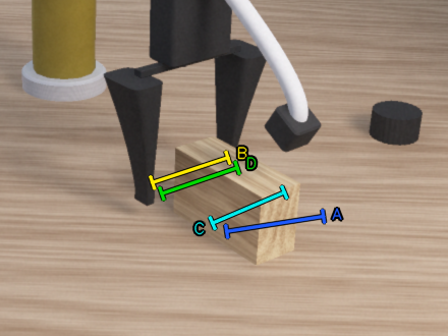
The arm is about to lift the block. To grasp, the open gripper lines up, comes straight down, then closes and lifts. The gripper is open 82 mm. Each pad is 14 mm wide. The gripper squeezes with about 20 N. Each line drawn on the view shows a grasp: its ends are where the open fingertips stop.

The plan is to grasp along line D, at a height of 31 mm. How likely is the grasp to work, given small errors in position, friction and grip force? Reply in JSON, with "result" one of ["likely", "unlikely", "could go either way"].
{"result": "likely"}
